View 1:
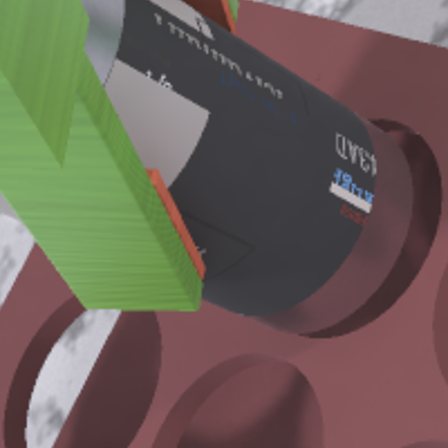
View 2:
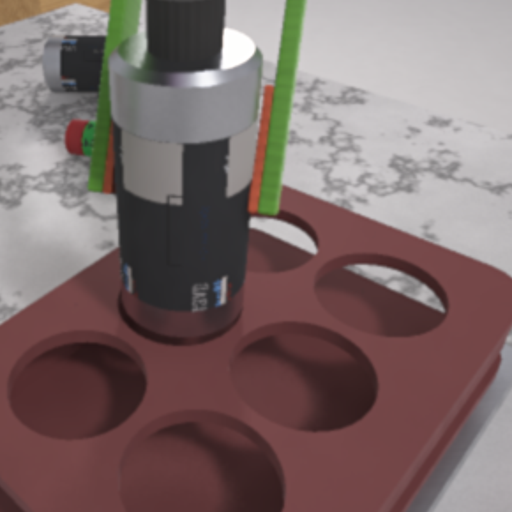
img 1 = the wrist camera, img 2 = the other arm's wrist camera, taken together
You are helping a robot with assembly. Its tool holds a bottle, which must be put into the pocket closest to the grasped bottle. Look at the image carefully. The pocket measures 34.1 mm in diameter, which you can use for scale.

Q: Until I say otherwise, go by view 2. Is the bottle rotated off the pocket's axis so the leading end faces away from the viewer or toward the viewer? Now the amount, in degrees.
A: 0.3° toward
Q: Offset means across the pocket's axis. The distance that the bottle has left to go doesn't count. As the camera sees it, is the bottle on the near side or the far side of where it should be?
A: the near side
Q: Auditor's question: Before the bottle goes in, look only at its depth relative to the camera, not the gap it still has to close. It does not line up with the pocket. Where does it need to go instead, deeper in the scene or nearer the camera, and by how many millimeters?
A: Deeper in the scene, 2 mm
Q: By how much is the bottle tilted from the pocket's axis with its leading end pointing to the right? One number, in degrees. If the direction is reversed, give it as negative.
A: -0.7
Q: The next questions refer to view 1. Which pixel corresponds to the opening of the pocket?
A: (346,225)
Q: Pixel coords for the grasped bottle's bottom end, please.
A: (330,229)
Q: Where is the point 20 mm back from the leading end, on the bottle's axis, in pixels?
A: (235,179)
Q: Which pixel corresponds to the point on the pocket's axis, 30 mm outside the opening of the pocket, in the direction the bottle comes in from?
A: (200,145)
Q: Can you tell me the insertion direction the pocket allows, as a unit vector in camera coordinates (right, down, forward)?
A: [0.50, 0.40, 0.77]
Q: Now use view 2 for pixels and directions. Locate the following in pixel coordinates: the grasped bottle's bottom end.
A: (182,299)
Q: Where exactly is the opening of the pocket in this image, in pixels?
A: (179,300)
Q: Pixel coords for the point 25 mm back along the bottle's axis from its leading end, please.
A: (182,223)
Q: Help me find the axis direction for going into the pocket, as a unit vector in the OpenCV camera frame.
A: [0.07, 0.83, 0.56]
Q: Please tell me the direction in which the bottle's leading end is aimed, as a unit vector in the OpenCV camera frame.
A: [0.06, 0.83, 0.56]
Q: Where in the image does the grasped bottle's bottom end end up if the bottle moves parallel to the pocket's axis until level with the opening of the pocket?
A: (182,304)
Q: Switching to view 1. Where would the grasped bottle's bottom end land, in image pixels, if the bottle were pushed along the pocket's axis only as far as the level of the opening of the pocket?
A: (338,234)
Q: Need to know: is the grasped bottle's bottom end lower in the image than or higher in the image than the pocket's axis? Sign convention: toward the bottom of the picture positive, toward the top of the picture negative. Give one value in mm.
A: 2
